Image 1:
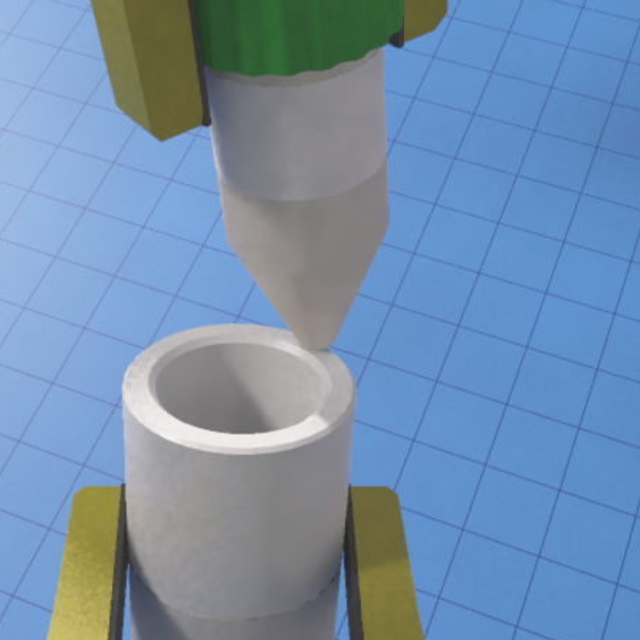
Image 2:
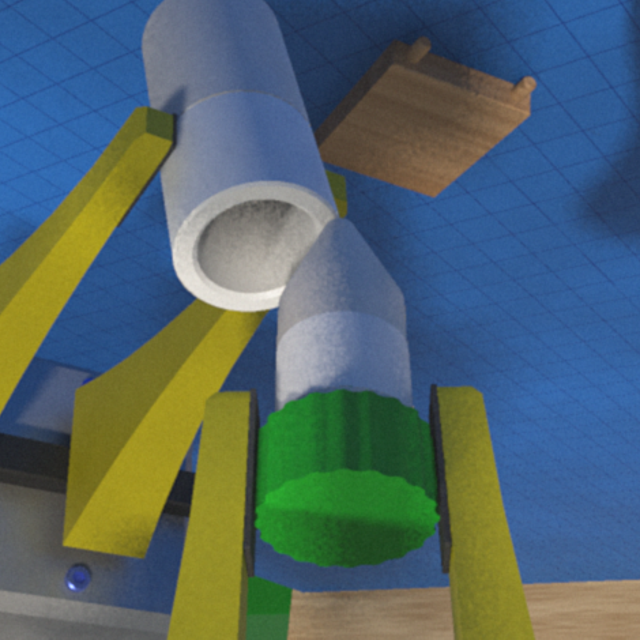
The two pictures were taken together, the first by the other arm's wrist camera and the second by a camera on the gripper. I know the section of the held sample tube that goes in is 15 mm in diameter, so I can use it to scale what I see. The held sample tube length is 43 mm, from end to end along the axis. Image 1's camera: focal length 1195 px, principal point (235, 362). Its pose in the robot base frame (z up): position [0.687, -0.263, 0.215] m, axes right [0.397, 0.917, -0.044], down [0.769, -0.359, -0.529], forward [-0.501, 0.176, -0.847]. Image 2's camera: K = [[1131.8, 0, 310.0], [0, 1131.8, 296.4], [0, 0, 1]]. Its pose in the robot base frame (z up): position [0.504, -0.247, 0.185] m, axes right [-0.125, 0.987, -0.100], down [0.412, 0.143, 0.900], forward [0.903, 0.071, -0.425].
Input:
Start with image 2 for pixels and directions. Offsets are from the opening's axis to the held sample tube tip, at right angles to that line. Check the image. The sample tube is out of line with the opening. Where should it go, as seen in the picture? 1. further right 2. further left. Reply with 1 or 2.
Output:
2

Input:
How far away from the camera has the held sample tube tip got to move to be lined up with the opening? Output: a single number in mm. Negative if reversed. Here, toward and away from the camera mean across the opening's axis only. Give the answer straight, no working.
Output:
0.6

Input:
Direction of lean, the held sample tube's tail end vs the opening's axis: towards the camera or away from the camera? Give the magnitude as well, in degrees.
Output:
Away, 1°
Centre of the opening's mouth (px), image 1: (239, 380)
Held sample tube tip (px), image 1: (317, 337)
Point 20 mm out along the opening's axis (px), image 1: (245, 183)
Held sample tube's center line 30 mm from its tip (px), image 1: (291, 56)
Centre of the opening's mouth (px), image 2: (259, 251)
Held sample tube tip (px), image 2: (339, 228)
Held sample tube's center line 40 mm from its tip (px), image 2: (346, 499)
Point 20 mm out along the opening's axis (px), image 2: (286, 366)
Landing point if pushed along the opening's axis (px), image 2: (338, 226)
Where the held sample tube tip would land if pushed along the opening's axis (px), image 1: (316, 342)
